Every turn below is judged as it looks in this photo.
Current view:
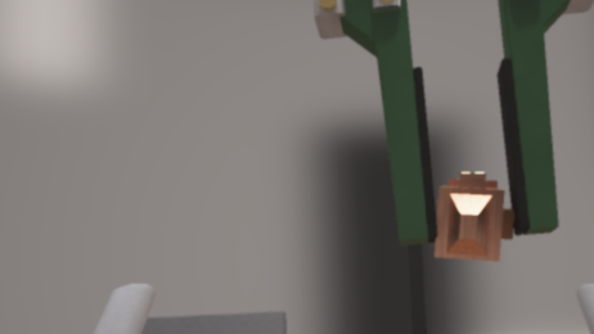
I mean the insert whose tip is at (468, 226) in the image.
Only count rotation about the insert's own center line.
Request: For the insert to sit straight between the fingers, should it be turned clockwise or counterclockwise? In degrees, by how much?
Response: 8 degrees counterclockwise
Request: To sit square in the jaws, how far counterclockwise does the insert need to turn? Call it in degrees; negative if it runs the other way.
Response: 8
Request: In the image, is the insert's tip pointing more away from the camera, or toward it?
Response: toward
